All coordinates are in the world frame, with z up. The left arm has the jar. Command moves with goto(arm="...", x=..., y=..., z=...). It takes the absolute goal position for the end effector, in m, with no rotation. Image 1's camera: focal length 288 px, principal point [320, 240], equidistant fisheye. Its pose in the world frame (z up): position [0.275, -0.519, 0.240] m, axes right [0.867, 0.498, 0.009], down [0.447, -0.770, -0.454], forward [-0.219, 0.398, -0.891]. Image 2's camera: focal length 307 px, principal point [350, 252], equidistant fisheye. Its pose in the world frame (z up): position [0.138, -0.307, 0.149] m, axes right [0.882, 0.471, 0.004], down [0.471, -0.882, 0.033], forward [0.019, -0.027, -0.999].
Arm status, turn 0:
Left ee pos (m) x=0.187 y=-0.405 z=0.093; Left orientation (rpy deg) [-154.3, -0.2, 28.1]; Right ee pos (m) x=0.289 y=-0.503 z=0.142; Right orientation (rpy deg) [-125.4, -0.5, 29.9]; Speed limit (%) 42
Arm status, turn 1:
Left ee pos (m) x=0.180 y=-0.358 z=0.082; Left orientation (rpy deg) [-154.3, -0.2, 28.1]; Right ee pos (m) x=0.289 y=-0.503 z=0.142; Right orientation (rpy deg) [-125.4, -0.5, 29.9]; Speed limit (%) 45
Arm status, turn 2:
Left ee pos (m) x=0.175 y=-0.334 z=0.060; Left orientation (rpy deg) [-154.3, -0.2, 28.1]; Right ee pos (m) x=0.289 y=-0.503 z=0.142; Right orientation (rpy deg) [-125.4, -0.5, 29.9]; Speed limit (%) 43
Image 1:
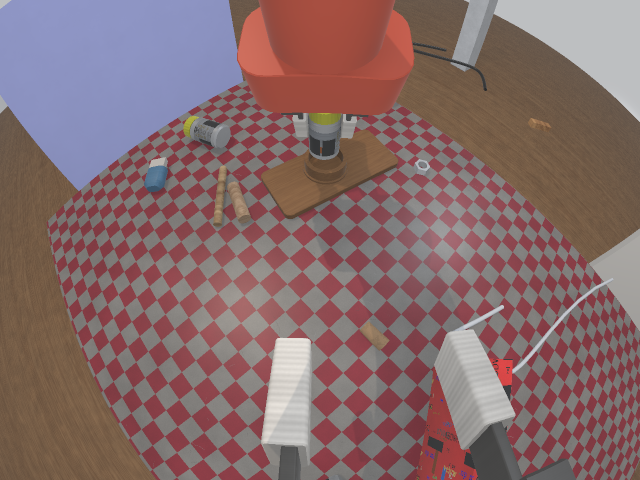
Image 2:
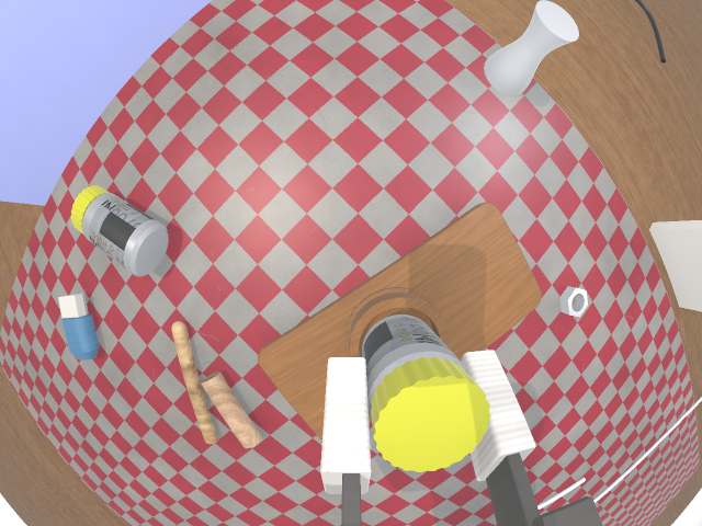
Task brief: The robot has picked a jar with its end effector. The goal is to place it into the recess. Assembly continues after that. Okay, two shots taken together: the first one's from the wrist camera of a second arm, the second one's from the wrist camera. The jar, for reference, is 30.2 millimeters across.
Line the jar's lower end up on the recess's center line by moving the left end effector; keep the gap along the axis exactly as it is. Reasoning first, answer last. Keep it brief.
Now at x=0.175 y=-0.334 z=0.060
Move by x=0.003 y=-0.001 z=0.000
x: 0.175 + 0.003 = 0.178
y: -0.334 - 0.001 = -0.335
z: 0.060 + 0.000 = 0.060
Final answer: goto(arm="left", x=0.178, y=-0.335, z=0.060)
